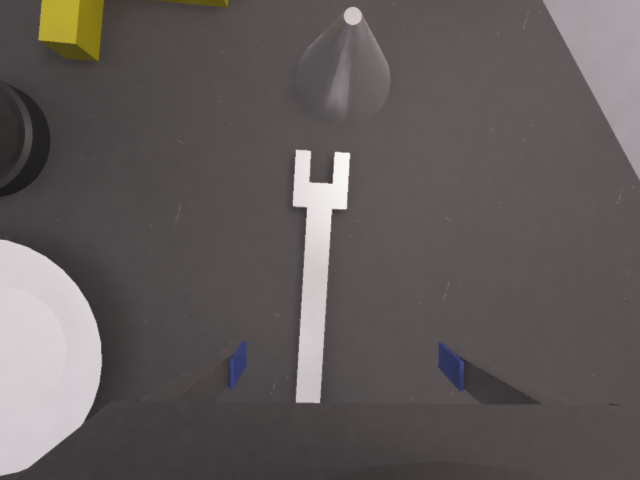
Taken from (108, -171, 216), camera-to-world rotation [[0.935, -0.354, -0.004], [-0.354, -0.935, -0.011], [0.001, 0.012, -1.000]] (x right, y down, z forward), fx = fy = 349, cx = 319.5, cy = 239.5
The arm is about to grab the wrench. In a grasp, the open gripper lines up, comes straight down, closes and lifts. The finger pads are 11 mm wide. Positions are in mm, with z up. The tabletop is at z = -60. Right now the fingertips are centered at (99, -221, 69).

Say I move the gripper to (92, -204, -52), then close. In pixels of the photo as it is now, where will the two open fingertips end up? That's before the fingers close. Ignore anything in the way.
(263, 282) and (368, 283)

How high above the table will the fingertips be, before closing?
8 mm

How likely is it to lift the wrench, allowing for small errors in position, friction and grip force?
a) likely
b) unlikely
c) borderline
a

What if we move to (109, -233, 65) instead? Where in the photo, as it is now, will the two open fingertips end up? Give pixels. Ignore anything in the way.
(278, 368) and (465, 370)

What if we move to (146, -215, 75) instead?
(345, 305) and (545, 307)
